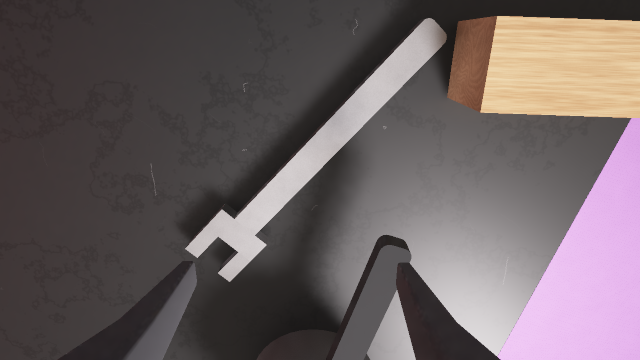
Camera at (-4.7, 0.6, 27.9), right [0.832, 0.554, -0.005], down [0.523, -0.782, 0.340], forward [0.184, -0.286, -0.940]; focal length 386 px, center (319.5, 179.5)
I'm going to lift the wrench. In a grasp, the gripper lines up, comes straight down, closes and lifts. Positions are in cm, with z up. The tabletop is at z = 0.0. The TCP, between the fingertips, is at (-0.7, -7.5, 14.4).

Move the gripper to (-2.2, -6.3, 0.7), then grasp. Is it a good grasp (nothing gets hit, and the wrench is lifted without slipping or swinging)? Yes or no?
No

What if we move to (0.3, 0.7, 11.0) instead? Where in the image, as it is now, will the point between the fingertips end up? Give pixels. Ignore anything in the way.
(419, 104)

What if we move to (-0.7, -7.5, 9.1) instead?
(302, 216)

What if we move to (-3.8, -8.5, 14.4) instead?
(217, 254)

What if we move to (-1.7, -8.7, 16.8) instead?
(250, 320)

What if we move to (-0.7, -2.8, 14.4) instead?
(362, 185)

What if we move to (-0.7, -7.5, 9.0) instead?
(302, 215)
